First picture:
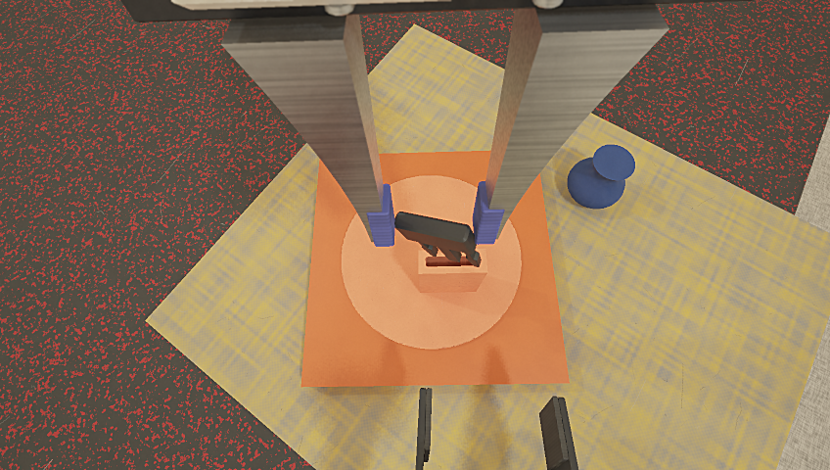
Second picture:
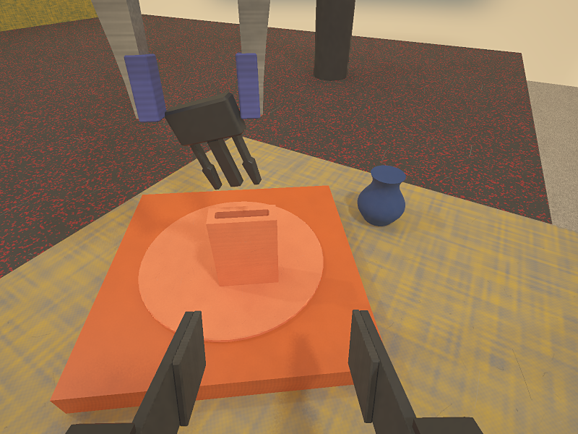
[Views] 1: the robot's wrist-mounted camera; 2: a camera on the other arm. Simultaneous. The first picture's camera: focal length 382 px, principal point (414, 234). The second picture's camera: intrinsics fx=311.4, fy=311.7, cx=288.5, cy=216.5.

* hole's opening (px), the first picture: (452, 261)
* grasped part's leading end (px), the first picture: (455, 257)
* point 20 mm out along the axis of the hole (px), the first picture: (455, 249)
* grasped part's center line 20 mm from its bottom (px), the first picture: (443, 242)
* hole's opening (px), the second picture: (242, 213)
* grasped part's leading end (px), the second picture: (237, 184)
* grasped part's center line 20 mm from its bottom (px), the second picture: (218, 146)
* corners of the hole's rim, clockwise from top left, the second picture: (215, 212), (268, 209), (269, 215), (214, 218)
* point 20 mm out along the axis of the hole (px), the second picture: (238, 180)
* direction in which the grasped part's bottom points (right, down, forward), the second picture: [0.31, 0.74, 0.60]
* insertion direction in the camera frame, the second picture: [-0.01, 0.77, 0.64]
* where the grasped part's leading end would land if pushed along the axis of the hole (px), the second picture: (241, 219)
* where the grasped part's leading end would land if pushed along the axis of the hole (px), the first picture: (452, 269)
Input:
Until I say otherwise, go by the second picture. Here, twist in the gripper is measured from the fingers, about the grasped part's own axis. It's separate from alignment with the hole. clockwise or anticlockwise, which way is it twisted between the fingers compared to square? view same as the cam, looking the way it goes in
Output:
clockwise
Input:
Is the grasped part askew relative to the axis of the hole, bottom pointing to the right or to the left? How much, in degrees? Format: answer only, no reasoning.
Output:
18° right
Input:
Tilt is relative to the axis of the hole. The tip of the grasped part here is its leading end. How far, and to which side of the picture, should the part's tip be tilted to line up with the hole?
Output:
18° to the left
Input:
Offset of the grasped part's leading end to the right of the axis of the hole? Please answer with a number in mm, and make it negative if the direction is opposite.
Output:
0
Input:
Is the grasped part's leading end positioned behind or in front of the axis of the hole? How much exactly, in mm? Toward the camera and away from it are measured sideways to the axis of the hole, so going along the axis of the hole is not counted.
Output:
4 mm in front
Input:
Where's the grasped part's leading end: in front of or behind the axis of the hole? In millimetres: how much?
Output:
4 mm in front
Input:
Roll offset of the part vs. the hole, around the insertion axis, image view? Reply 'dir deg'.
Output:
cw 21
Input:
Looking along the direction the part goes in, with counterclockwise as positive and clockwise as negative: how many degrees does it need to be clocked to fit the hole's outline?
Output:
21°
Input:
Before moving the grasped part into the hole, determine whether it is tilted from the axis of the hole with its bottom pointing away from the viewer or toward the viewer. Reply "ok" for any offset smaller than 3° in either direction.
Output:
toward
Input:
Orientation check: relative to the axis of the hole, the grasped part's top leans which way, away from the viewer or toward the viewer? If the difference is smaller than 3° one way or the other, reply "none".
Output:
away
